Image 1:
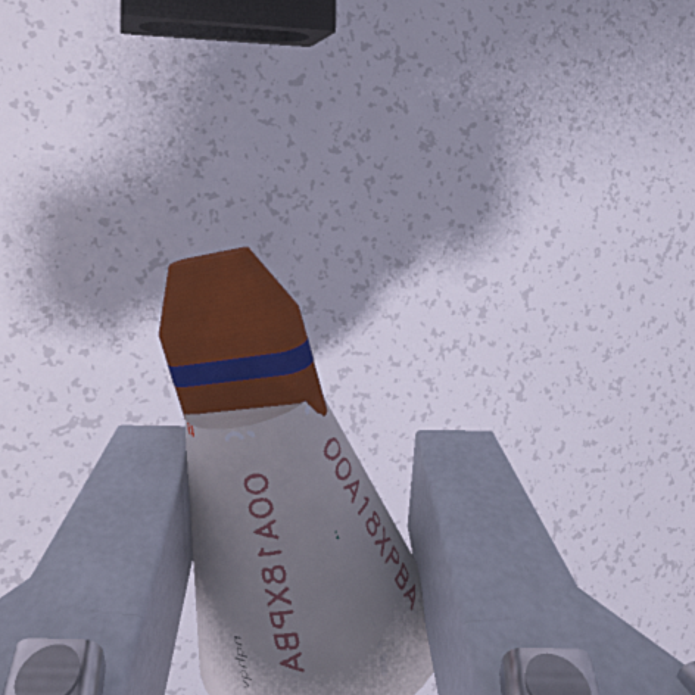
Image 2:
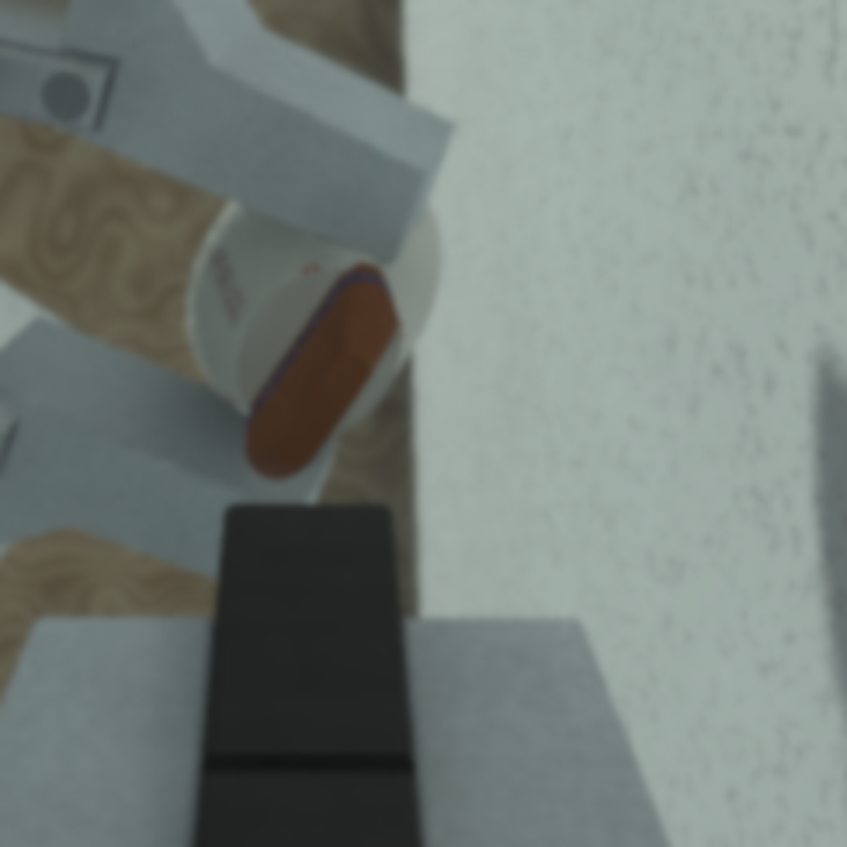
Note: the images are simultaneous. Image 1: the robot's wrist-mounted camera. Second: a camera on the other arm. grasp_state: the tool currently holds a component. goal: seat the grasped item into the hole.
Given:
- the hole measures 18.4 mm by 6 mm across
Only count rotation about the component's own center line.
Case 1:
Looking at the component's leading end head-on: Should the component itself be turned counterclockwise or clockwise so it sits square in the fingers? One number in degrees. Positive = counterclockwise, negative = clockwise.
16
